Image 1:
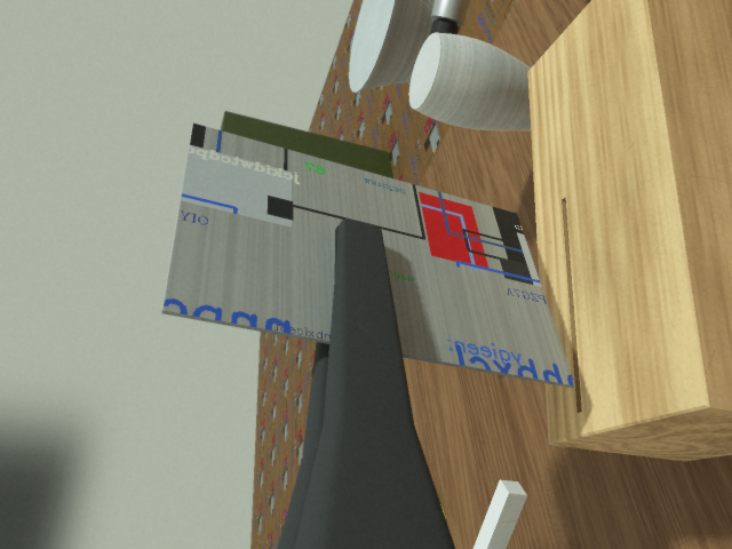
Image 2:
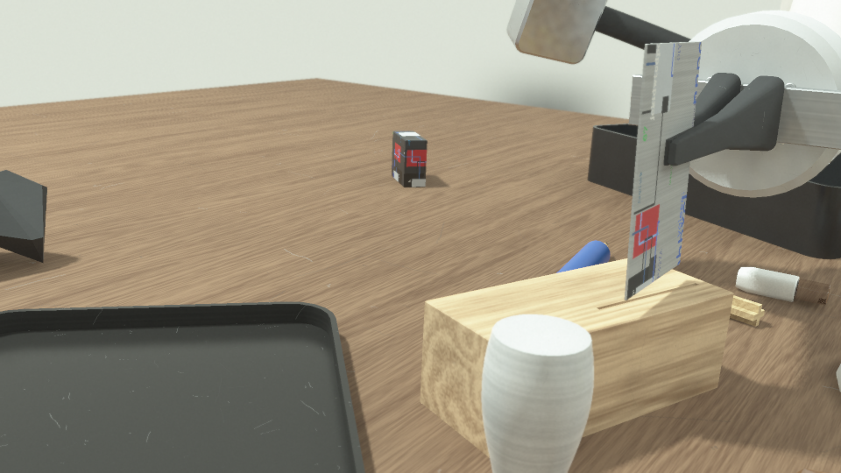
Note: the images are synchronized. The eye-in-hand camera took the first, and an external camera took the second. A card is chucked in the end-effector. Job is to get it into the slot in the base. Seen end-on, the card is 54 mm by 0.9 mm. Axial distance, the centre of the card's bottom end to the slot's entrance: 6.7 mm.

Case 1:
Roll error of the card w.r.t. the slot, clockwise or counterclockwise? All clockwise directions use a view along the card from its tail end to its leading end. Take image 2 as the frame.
Counterclockwise
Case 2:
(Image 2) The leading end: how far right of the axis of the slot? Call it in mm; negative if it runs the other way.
1
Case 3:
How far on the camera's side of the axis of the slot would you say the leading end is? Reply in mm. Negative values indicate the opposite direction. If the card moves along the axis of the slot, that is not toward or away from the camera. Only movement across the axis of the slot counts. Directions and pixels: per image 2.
2
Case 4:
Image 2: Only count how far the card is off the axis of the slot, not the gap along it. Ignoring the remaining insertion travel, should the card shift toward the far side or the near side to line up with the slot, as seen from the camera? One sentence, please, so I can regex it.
It should shift toward the far side.
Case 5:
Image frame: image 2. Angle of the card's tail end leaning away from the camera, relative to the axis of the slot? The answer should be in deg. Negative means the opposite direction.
1.5
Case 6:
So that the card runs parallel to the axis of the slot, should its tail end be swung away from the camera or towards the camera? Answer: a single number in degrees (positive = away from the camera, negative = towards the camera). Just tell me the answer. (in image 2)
-1.5
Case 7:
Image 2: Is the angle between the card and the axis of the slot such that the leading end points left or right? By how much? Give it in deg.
Right, 2.6 degrees
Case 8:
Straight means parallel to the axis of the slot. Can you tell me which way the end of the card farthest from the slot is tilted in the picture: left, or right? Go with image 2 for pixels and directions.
Left
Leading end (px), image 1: (542, 291)
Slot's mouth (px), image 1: (571, 298)
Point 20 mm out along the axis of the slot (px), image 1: (497, 283)
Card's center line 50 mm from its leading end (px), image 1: (348, 245)
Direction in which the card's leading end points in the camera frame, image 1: [0.92, 0.21, 0.33]
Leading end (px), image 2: (653, 281)
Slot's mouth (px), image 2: (649, 295)
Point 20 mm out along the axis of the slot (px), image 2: (657, 245)
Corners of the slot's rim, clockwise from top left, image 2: (597, 307), (694, 283), (697, 284), (600, 309)
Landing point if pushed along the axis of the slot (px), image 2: (651, 297)
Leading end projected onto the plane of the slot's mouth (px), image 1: (566, 296)
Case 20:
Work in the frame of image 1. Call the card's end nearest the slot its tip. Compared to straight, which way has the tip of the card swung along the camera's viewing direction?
Away from the camera
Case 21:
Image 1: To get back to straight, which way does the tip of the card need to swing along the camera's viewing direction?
Toward the camera
